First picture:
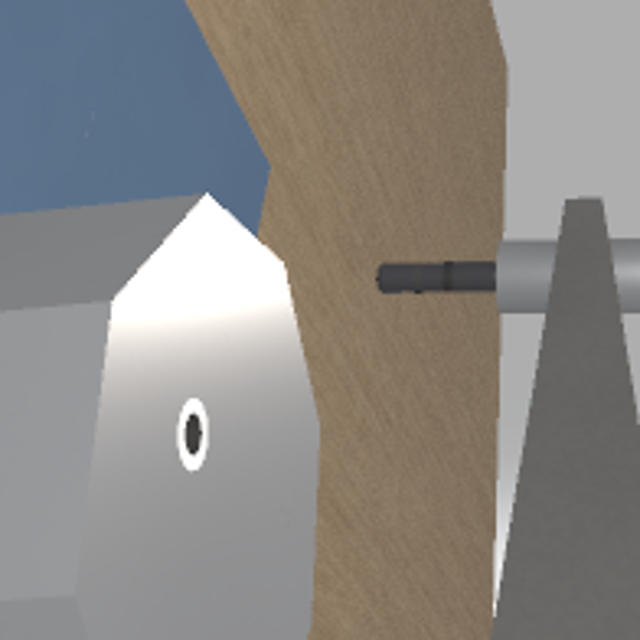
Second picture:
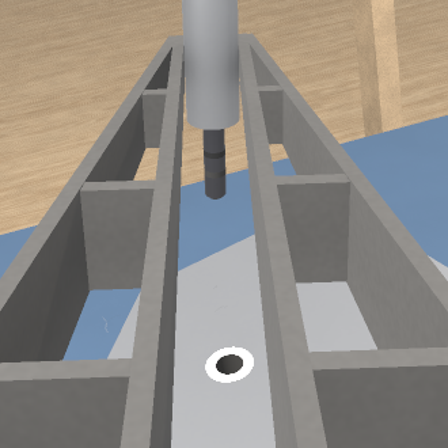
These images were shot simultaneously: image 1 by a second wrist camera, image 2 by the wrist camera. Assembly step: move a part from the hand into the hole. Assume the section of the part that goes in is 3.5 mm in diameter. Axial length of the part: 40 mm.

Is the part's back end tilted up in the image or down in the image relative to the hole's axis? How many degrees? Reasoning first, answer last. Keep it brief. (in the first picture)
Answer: Leading end at (378, 277)
30 mm back along its center line: (637, 275)
If it were straight, that would be at (636, 253)
The difference has a component of 21.7 px down in the image
At about 8.83 px/mm, that's 21.7 / 8.83 = 2.5 mm
Its back end leans asin(2.5 / 30) = 5° that way, so its leading end points up in the image
Final answer: down, 5 deg
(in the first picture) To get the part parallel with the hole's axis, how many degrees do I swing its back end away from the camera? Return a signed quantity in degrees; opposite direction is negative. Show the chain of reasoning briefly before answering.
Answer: If it were straight, the part would be seen about 75° from end-on
It's seen about 80° from end-on
Its back end leans 80 - 75 = 5° farther from the camera, so its leading end points closer to the camera
Final answer: -5
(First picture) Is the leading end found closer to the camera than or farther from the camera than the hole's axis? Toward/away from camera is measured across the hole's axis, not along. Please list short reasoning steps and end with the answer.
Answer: The first picture: leading end at (378, 277), hole at (193, 434)
The second picture: leading end at (215, 195), hole at (229, 364)
Let g be the gap along the axis, d the offset away from the first picture's camera, and s the offset downward in the first picture
s ≈ -14.6 mm
In the first picture it looks 20.2 mm out along the axis: 0.92 g + 0.4 d + 0.03 s = 20.2
In the second picture it looks 2.6 mm across the axis (right is positive): 0.76 d + 0.65 s = 2.6
Solving: g = 15.5 mm, d = 15.9 mm
Final answer: farther
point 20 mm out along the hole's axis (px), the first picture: (387, 417)
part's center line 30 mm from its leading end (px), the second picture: (210, 22)
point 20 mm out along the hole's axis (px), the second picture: (209, 249)
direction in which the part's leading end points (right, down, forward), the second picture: [0.03, 0.94, 0.34]
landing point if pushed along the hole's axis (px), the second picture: (228, 273)
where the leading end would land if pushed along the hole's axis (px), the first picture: (248, 290)
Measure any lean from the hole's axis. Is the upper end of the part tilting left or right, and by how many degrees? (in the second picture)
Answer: Right, 7 degrees
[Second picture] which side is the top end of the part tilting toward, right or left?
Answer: right
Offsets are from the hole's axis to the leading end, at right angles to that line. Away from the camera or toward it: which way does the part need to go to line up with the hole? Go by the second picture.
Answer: toward
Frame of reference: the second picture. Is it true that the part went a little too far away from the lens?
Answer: Yes
